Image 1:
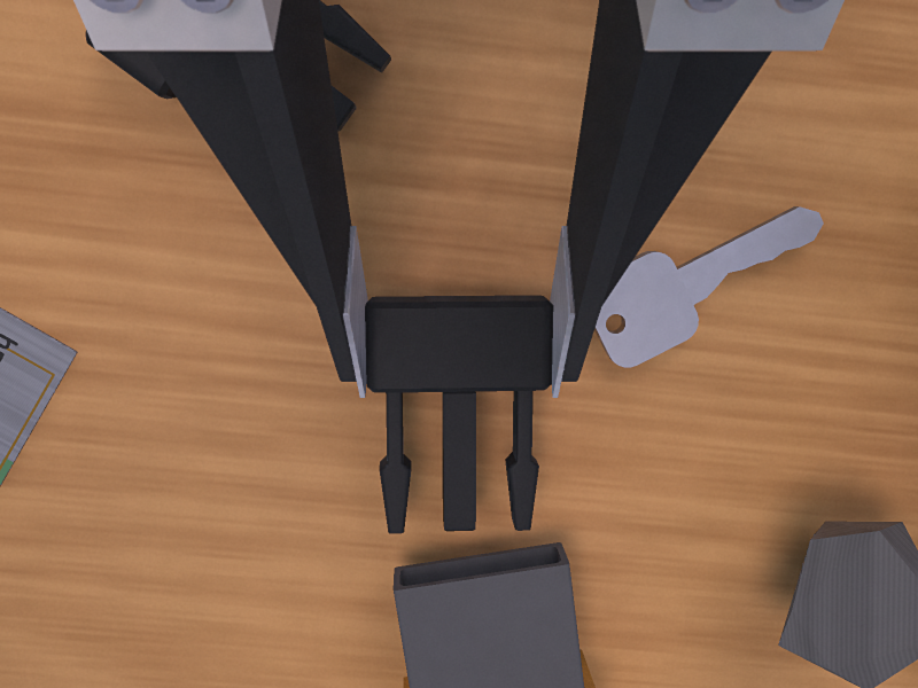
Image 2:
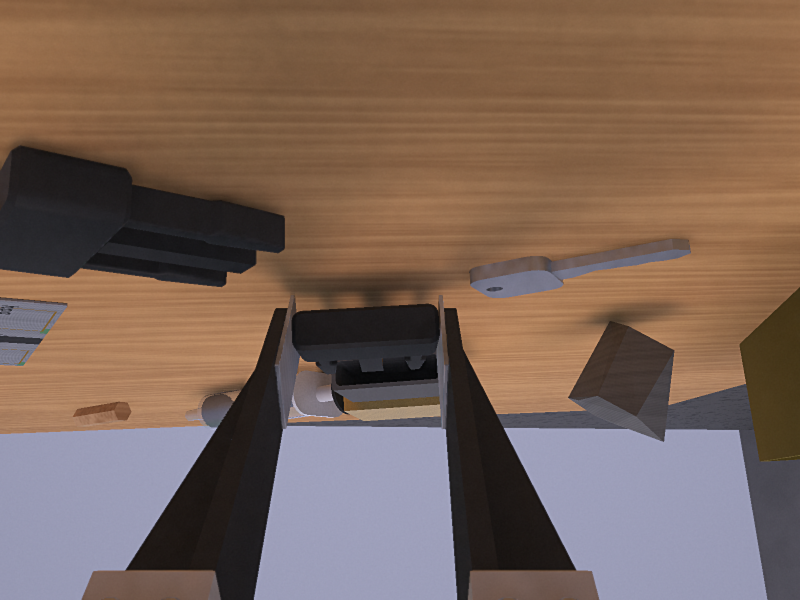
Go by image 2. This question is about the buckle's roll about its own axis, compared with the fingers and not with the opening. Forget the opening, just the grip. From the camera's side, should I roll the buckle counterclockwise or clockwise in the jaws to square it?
clockwise
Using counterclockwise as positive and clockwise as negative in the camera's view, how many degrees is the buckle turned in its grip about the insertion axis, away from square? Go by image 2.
+3°
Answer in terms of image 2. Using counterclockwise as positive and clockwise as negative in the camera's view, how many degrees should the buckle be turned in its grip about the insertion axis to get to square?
-3°
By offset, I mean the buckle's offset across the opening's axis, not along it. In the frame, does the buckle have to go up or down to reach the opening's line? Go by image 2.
It has to go down in the frame.
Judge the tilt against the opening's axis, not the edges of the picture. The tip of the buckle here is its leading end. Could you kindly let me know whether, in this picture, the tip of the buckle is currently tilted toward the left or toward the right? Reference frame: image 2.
The tip is tilted toward the left.
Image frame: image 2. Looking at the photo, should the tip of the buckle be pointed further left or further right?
It should be pointed further right.
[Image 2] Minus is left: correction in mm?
2.9 mm
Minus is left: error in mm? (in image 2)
-2.9 mm
